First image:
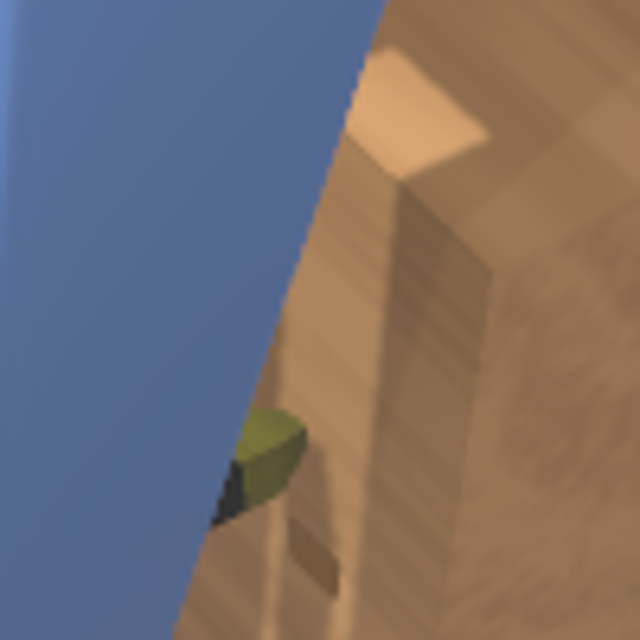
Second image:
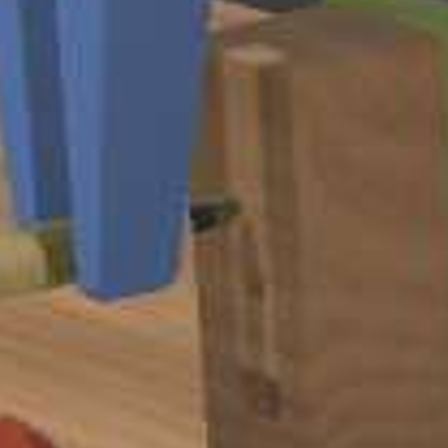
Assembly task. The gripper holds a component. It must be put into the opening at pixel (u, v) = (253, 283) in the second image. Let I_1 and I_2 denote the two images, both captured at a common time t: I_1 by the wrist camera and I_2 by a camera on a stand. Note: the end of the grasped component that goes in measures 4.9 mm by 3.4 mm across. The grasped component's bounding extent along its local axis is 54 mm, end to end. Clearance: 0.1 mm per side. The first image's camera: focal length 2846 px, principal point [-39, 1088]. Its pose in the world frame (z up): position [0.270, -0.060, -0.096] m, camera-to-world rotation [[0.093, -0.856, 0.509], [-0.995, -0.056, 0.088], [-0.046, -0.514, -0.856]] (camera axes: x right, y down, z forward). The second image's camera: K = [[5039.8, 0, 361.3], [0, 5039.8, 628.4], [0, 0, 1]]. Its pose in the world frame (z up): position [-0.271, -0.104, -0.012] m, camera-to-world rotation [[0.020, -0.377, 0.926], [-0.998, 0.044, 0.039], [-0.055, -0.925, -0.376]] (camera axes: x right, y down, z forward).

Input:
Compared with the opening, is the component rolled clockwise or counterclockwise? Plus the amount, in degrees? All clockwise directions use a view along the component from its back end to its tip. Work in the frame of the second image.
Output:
Can't tell exactly from this view: probably between 3.0 degrees counterclockwise and 31.0 degrees counterclockwise. I'd look again from closer, or from another side.
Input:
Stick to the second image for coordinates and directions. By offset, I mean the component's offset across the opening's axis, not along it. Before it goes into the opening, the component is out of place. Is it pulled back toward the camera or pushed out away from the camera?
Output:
Pulled back
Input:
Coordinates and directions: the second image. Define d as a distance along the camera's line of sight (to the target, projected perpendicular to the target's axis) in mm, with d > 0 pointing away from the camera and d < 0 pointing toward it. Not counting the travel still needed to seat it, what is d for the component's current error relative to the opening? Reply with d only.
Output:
-3.3
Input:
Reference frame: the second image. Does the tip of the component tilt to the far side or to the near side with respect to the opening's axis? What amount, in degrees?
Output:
near side, 0.6 degrees
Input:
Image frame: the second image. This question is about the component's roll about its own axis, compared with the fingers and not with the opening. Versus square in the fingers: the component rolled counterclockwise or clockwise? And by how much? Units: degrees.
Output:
Hard to tell from this view: somewhere between 12.0 degrees clockwise and 16.0 degrees counterclockwise. A closer look or another angle would help.
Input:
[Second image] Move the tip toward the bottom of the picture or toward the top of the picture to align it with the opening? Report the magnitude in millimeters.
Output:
down, 10.7 mm
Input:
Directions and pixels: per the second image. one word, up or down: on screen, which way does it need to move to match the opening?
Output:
down
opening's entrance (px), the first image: [313, 558]
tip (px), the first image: [298, 428]
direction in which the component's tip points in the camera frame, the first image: [0.85, -0.47, 0.24]
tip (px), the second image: [237, 206]
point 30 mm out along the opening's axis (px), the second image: [70, 334]
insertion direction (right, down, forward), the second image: [0.80, -0.26, 0.53]
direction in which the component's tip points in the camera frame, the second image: [0.81, -0.26, 0.52]
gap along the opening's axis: 1.4 mm
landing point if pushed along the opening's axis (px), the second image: [245, 204]
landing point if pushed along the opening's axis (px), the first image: [317, 418]
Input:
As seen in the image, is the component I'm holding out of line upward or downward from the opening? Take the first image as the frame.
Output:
upward
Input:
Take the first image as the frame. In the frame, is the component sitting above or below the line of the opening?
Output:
Above
